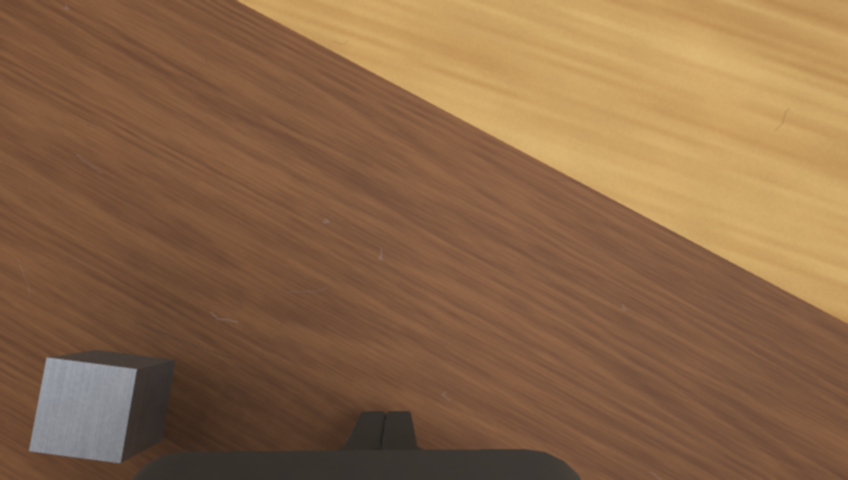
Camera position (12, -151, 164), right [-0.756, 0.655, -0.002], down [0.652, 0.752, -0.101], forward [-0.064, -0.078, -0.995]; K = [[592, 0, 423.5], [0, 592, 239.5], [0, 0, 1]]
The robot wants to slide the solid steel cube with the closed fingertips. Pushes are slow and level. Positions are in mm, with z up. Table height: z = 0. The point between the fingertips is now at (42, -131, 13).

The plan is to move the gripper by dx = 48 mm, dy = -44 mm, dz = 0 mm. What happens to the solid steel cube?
It slides, and turns clockwise by about 20° (seen from above).

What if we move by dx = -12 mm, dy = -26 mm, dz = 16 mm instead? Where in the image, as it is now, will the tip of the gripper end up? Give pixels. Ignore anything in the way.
(345, 332)
